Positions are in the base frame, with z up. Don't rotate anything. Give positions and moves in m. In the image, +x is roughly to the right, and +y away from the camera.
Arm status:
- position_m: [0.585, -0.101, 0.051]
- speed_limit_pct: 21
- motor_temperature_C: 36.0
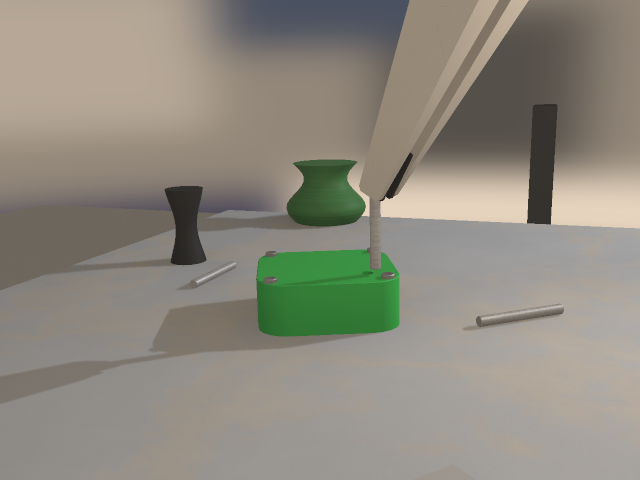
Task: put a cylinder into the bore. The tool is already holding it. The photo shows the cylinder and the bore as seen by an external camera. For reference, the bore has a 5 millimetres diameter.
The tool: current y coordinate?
-0.101
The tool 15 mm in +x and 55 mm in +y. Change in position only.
[0.015, 0.055, 0.000]
